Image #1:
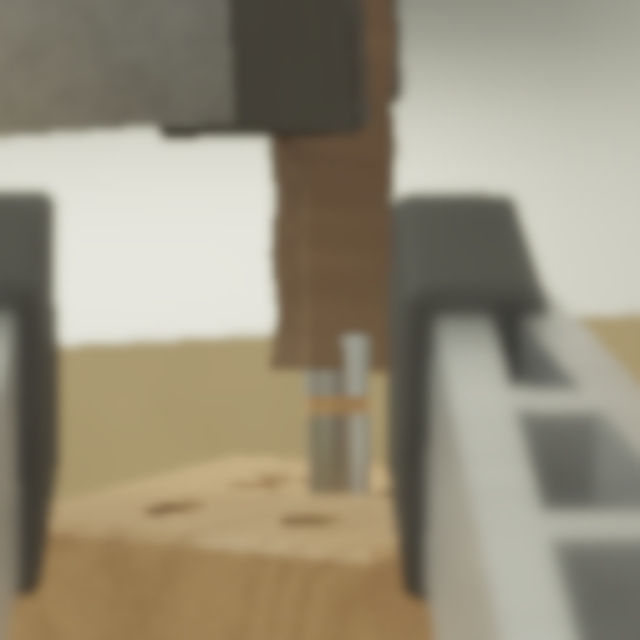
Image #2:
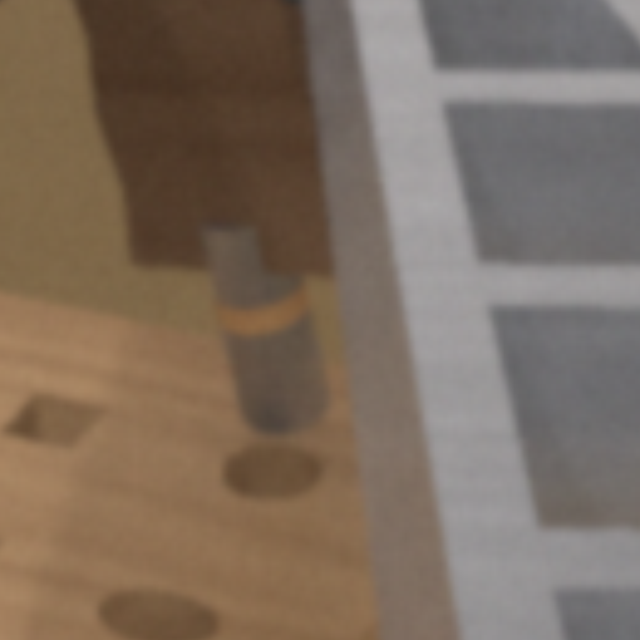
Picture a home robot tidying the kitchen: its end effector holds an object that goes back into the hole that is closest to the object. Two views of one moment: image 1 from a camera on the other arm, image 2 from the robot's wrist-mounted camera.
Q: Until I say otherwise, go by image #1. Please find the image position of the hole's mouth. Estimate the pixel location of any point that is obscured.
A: [311, 519]
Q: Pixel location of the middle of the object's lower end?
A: [339, 495]
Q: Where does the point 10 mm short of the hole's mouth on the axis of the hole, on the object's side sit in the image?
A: [306, 403]
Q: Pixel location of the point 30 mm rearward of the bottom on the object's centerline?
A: [333, 142]
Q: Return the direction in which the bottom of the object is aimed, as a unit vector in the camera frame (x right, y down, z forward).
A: [0.01, 1.00, -0.08]
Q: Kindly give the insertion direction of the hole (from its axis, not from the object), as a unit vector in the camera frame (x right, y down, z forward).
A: [0.05, 1.00, 0.08]
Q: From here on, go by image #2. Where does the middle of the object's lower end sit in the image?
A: [286, 410]
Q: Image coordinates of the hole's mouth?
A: [271, 470]
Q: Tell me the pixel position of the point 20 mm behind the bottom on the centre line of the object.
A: [217, 103]
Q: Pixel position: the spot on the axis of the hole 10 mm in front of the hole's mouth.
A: [264, 316]
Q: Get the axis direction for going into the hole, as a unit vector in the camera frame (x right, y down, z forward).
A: [0.05, 0.96, 0.29]
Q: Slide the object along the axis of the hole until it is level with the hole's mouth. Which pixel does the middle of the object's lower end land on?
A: [287, 444]
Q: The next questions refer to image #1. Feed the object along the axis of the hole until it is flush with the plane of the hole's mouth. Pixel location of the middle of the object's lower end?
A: [340, 521]
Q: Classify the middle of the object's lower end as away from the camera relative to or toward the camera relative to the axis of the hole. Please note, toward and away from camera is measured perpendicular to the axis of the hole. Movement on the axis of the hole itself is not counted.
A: toward
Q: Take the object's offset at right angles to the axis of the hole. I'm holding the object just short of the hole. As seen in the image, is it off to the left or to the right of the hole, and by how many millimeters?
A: To the right, 2.4 mm
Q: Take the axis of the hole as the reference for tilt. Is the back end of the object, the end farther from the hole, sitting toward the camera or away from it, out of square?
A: Away from it
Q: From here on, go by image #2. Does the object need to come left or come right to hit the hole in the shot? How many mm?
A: Left, 1.0 mm
